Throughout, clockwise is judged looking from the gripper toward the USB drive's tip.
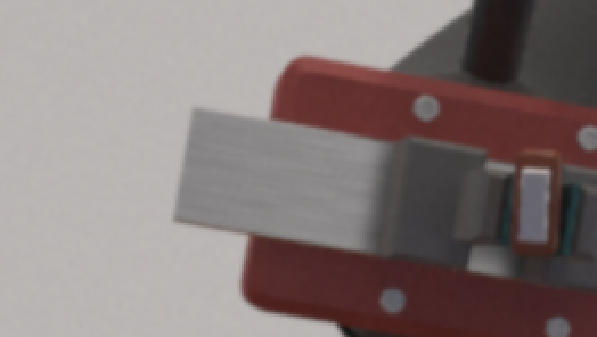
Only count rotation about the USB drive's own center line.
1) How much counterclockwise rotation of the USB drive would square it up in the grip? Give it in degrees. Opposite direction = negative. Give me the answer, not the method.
8

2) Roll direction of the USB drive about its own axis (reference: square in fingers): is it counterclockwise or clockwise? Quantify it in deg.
8 degrees clockwise
